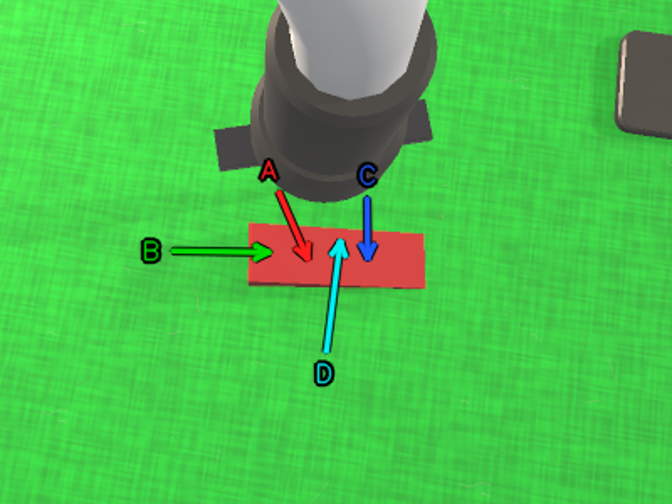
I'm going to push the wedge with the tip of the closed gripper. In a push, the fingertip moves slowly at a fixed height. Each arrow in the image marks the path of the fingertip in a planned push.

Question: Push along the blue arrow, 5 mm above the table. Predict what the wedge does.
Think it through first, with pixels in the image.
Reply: The push goes from [367, 198] to [367, 258].
In the image, it goes mostly down.
The center of mass is at [313, 257].
The push's line passes right of the center of mass.
Pushing down, right of the center of mass, turns it clockwise.
Answer: It slides, and turns clockwise by about 20° (seen from above).
